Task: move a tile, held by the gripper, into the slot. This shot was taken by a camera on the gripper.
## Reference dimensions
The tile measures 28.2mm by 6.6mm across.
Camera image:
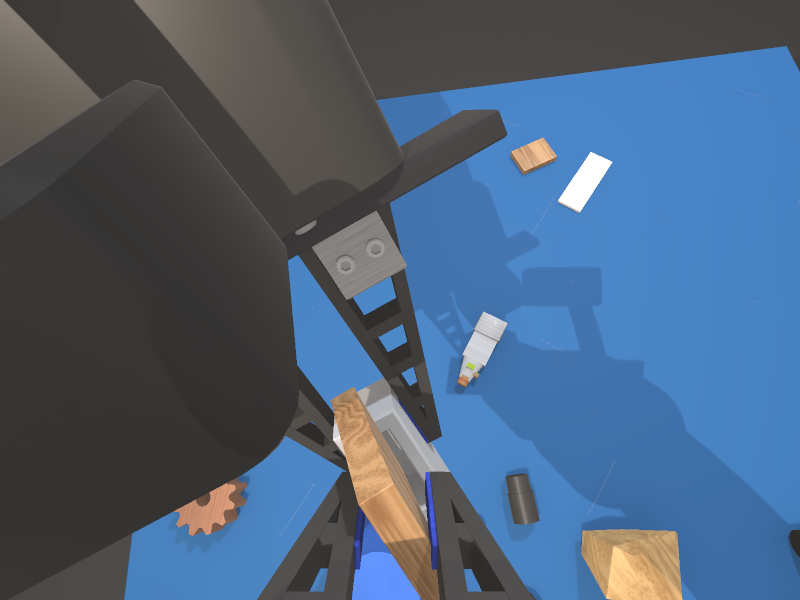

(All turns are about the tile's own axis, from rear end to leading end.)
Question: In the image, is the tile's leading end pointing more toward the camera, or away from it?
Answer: away
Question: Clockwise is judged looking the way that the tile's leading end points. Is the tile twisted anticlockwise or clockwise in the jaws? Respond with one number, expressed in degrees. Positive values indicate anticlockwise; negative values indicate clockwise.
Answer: +27
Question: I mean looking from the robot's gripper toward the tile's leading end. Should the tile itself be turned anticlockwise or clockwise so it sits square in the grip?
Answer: clockwise
